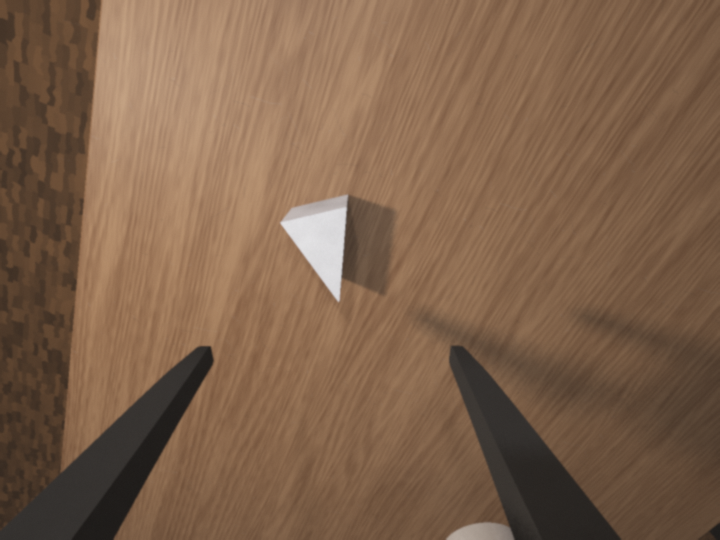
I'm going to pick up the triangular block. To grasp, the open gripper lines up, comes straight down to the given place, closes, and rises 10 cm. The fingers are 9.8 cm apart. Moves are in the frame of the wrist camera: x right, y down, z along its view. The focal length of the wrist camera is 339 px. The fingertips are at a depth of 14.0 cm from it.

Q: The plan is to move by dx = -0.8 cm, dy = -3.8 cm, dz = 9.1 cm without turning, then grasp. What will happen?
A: It's held firmly, and lifts cleanly.

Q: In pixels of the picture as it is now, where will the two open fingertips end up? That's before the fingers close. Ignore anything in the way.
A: (258, 264) and (402, 264)

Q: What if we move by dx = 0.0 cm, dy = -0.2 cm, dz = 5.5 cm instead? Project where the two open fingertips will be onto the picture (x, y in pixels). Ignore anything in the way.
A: (254, 326) and (424, 326)

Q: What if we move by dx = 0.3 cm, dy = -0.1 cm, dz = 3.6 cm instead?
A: (249, 333) and (437, 333)
